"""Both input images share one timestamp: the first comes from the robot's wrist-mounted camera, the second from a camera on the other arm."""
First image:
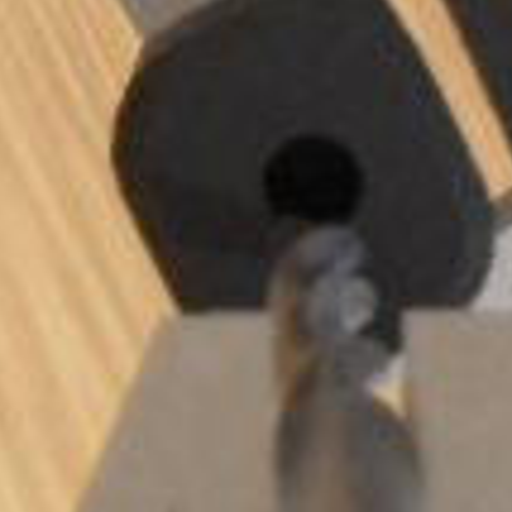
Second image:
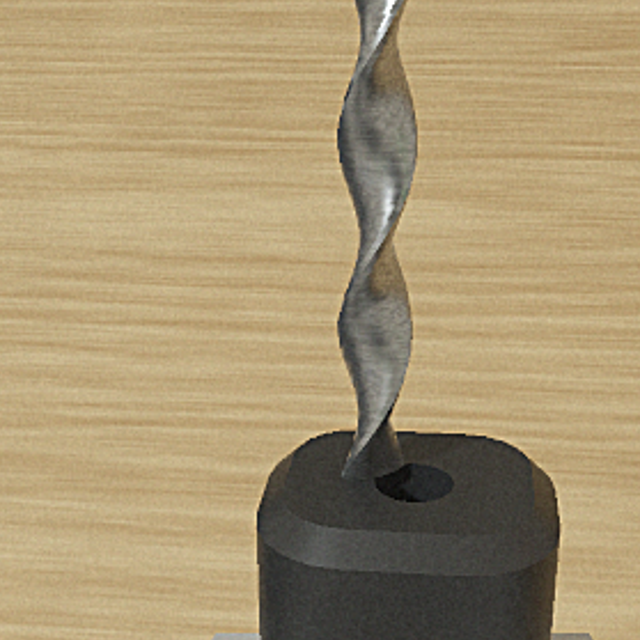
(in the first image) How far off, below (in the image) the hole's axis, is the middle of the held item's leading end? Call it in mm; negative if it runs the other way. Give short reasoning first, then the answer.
Leading end at [314, 246], hole at [312, 185]
Gap along the axis ≈ 0.1 mm
Pushed straight in, it lands at [314, 245]
Its miss has a component of 60.4 px toward the bottom of the picture
Scale that way ≈ 18.45 px/mm
Offset = 60.4 / 18.45 = 3.3 mm
So: +3.3
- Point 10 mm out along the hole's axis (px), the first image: [317, 218]
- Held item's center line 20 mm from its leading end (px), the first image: [325, 328]
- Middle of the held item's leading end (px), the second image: [373, 469]
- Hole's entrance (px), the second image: [414, 482]
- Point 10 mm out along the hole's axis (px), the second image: [417, 350]
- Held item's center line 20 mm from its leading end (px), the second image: [376, 193]
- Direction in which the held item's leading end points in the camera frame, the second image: [-0.01, 0.92, 0.40]
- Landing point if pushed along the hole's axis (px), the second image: [373, 471]
